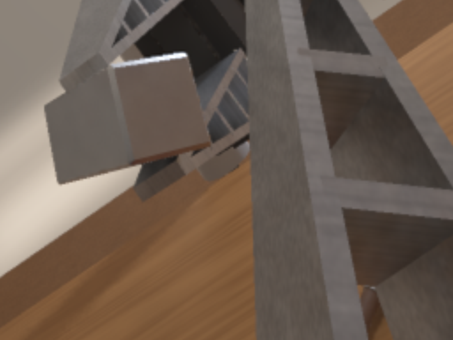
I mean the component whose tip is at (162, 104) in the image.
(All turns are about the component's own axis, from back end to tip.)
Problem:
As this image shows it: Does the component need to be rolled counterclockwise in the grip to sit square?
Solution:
yes
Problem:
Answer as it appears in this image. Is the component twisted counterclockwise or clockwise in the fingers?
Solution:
clockwise
